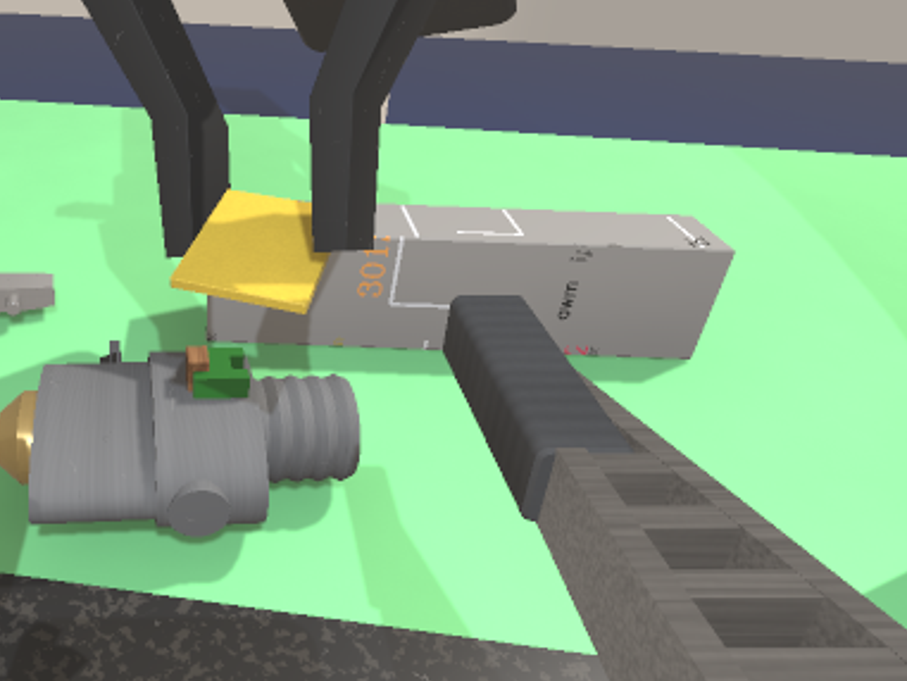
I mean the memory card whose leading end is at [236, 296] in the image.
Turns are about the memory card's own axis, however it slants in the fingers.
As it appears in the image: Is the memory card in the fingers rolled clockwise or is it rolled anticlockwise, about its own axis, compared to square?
clockwise
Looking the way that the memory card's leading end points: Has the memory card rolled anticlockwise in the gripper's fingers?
yes
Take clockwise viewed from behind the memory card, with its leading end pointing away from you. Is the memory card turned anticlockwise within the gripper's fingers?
yes
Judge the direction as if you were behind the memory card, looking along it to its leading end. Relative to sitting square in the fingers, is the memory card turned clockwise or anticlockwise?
anticlockwise
